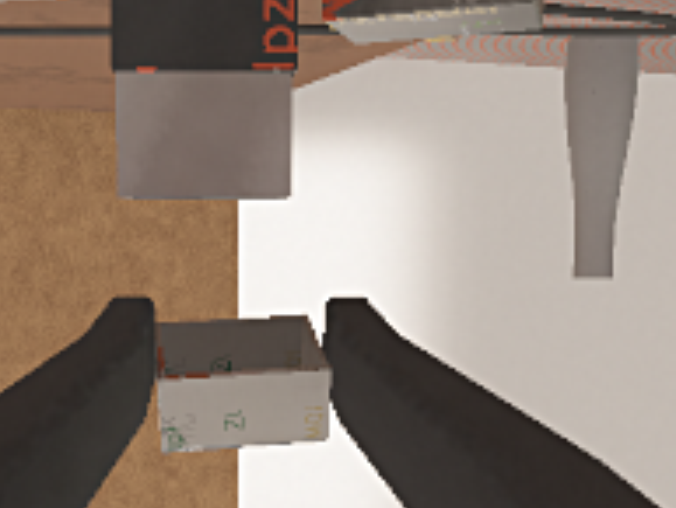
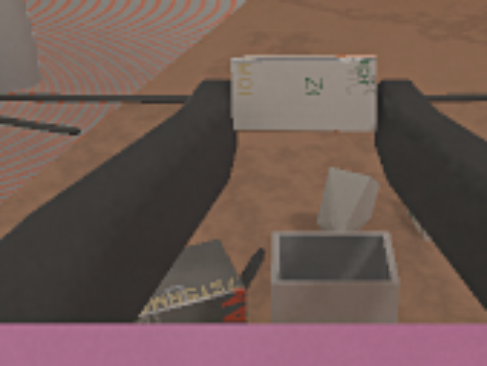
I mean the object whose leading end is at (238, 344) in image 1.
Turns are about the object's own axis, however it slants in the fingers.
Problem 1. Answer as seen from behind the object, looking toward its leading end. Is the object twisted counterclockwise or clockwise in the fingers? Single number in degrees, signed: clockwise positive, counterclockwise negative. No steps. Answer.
6
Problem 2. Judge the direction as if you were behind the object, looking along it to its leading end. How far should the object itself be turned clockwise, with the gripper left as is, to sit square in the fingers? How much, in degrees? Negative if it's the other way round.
-6
